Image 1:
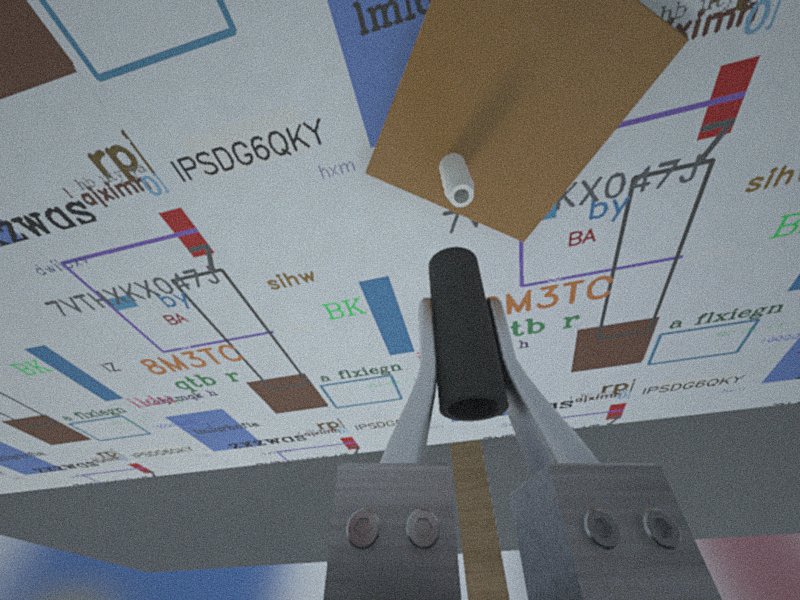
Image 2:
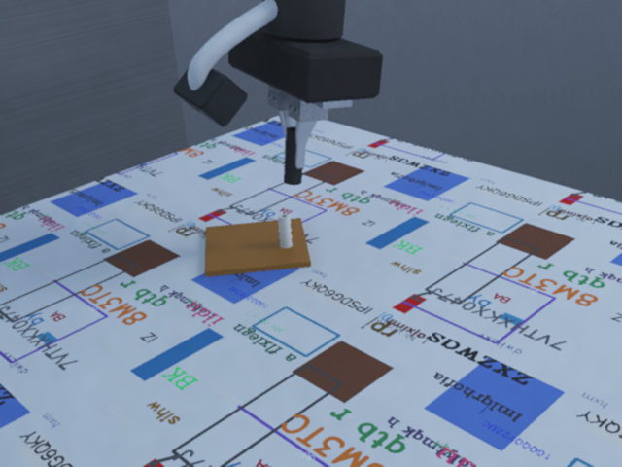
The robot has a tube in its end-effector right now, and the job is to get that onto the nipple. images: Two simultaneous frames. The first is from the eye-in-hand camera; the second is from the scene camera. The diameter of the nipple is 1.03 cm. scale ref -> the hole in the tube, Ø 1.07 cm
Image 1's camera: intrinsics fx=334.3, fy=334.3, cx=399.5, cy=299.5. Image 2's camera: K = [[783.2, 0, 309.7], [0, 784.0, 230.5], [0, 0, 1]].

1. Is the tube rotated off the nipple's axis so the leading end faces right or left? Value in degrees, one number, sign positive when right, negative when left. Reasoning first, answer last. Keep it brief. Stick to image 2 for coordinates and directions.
Leading end at [292, 182]
30 mm back along its center line: [294, 144]
If it were straight, that would be at [290, 145]
The difference has a component of 4.9 px right
At about 1.32 px/mm, that's 4.9 / 1.32 = 3.7 mm
Its tail end leans asin(3.7 / 30) = 7° that way, so its leading end points left
Final answer: -7
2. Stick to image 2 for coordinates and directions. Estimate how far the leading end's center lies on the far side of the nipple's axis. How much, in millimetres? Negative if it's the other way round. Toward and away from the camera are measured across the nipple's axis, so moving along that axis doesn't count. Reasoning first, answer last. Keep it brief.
Image 2: leading end at [292, 182], nipple at [283, 215]
Image 1: leading end at [452, 264], nipple at [461, 196]
Let g be the gap along the axis, d the offset away from image 2's camera, and s the offset to the right in image 2
s ≈ 8.8 mm
In image 2 it looks 25.6 mm out along the axis: 0.9 g + 0.43 d = 25.6
In image 1 it looks -8.0 mm across the axis (right is positive): 0.64 d - 0.77 s = -8.0
Solving: g = 29.4 mm, d = -1.9 mm
Final answer: -1.9
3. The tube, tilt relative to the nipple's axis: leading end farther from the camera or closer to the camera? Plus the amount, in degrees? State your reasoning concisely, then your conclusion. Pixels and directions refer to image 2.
If it were straight, the tube would be seen about 67° from end-on
It's seen about 70° from end-on
Its tail end leans 70 - 67 = 3° farther from the camera, so its leading end points closer to the camera
Final answer: closer, 3°
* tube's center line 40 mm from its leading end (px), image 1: [472, 399]
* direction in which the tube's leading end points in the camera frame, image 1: [0.00, -0.77, 0.64]
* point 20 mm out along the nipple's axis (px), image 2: [282, 192]
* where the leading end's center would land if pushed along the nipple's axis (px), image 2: [295, 216]
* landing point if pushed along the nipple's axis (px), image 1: [442, 215]
